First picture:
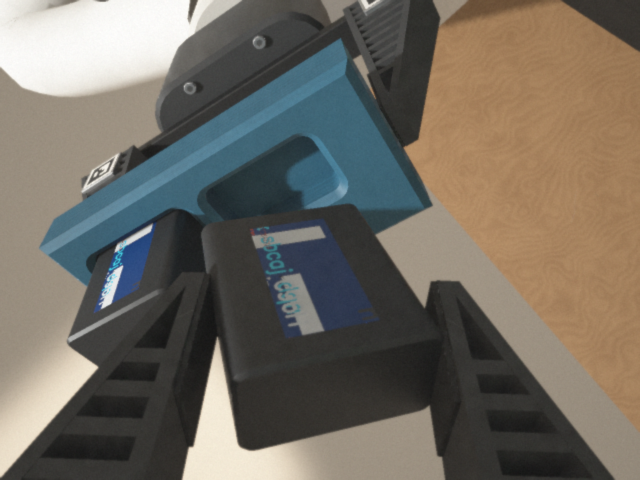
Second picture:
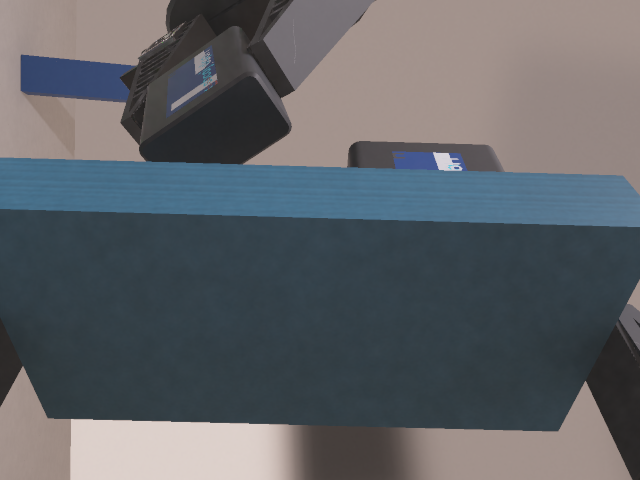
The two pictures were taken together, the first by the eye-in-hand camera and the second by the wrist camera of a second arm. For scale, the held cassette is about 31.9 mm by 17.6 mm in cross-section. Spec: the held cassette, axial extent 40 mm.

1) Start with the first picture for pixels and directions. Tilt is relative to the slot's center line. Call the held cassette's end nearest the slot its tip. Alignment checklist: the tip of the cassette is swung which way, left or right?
left

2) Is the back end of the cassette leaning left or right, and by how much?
Right, 12°

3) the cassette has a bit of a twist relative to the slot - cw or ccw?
cw

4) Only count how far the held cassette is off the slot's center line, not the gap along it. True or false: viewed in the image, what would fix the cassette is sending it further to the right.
False

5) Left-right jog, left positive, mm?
2 mm

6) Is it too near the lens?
Yes

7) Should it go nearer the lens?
No

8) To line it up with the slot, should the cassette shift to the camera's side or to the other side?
the other side

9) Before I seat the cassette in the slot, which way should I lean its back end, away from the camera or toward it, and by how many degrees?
Away from the camera, by 4 degrees.
